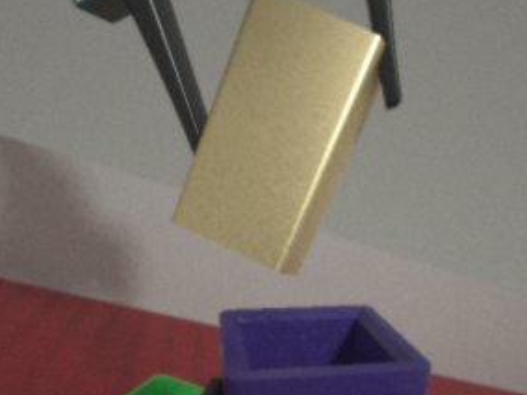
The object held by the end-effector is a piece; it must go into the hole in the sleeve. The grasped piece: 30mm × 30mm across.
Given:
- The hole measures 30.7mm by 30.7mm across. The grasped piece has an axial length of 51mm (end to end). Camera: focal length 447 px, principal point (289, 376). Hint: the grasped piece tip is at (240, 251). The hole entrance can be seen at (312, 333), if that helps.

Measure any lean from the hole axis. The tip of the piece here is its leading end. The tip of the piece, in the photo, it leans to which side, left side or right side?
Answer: left
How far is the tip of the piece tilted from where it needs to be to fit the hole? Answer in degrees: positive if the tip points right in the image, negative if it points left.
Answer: -24°
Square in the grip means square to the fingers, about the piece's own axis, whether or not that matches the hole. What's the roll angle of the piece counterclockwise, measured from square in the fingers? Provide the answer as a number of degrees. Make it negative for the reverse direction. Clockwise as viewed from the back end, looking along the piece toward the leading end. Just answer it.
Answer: 6
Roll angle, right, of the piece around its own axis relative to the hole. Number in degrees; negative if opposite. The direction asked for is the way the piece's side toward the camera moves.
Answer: -21
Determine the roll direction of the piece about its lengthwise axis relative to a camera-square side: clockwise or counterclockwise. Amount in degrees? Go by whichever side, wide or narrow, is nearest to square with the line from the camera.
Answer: 14 degrees clockwise
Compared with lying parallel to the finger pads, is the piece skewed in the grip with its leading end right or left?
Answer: Left
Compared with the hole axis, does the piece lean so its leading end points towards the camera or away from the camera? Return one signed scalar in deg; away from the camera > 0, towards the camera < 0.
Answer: -10
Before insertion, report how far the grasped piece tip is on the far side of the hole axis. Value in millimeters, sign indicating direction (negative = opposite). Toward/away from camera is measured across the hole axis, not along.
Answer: 27
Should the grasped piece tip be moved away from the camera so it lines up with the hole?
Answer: No
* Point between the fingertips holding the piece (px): (297, 140)
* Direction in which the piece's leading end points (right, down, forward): [-0.41, 0.88, 0.25]
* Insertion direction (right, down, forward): [-0.02, 0.90, 0.45]
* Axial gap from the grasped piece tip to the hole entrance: 13 mm
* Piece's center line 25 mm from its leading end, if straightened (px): (237, 145)
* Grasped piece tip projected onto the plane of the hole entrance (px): (242, 299)
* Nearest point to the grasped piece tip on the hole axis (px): (314, 276)
